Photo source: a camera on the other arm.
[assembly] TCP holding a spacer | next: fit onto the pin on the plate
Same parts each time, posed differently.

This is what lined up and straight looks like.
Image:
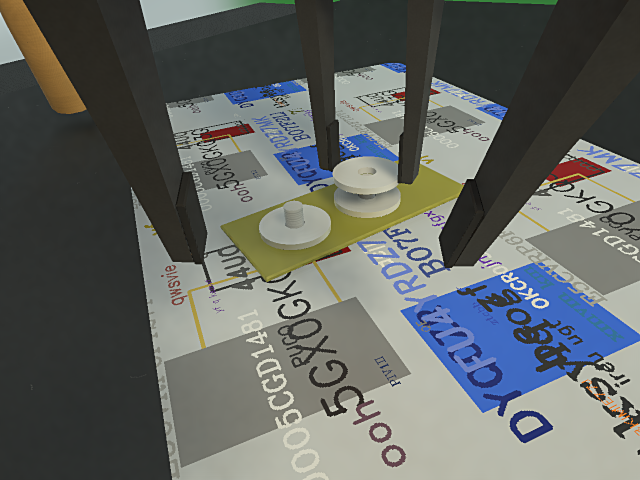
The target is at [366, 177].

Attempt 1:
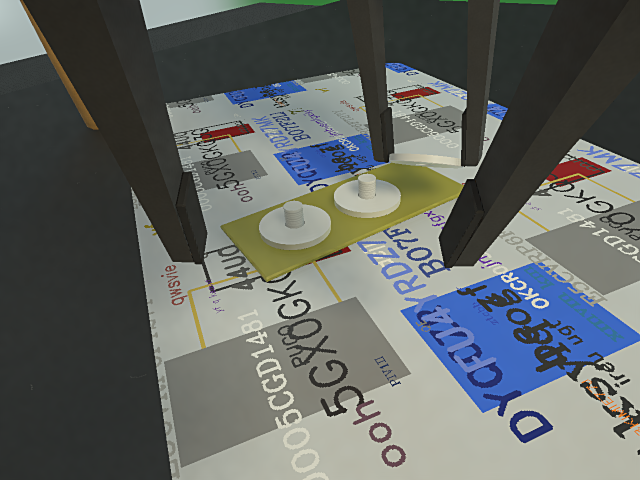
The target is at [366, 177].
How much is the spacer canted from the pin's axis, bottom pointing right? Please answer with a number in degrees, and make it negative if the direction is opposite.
-4.2
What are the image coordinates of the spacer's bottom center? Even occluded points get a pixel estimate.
[425, 164]

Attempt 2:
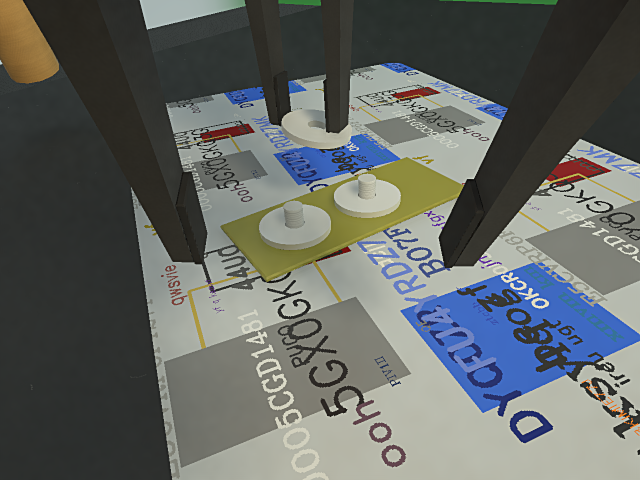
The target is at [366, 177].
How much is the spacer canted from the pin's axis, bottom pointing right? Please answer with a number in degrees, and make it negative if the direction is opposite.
-11.4
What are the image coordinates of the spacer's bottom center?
[316, 131]

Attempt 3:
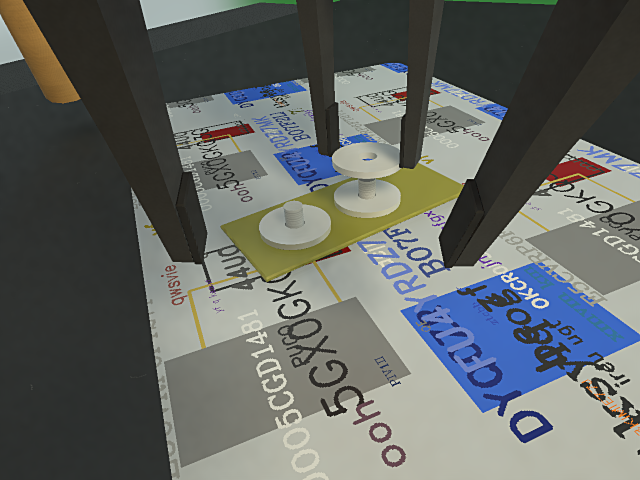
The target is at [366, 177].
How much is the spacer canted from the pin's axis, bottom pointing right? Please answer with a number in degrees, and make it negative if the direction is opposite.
0.0
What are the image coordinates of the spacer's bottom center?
[367, 162]

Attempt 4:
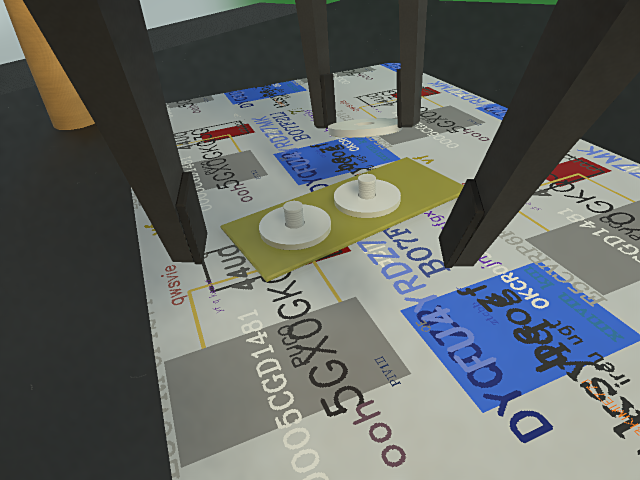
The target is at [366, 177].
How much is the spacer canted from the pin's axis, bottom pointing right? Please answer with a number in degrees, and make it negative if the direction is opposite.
2.5
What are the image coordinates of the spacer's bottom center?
[364, 131]
